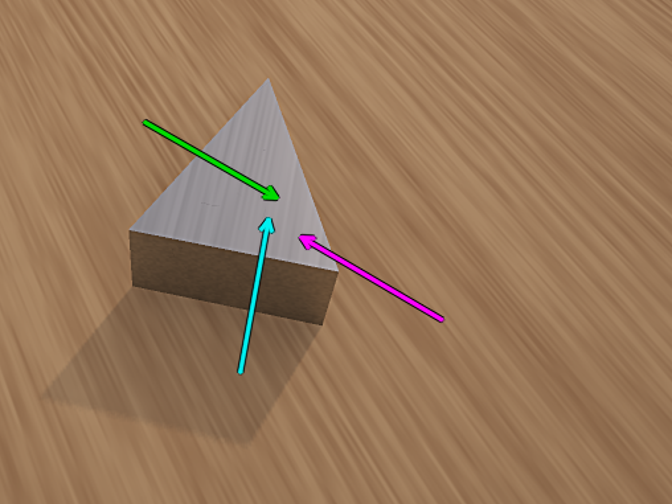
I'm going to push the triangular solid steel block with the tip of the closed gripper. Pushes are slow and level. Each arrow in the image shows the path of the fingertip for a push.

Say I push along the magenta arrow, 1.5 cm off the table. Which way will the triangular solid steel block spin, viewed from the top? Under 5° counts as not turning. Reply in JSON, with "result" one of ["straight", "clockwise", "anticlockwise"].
{"result": "clockwise"}
